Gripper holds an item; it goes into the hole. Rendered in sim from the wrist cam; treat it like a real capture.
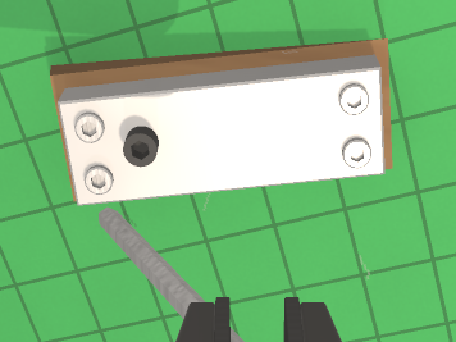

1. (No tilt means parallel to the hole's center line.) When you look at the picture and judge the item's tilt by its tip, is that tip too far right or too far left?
The tip is too far left.
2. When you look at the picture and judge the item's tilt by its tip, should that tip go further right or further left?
The tip should go further right.
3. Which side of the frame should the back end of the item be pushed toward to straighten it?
Left
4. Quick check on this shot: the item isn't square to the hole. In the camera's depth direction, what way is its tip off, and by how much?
Away from the camera, 10.9°
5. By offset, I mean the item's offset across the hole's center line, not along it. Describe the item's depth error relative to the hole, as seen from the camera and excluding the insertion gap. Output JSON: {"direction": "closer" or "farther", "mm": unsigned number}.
{"direction": "closer", "mm": 0.8}
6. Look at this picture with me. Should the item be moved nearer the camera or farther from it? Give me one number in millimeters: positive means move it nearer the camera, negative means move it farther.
-0.8 mm
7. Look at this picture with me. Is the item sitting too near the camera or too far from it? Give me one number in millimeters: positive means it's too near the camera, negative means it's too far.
+0.8 mm
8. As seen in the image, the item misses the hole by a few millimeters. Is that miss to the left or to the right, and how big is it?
To the left, 2.1 mm
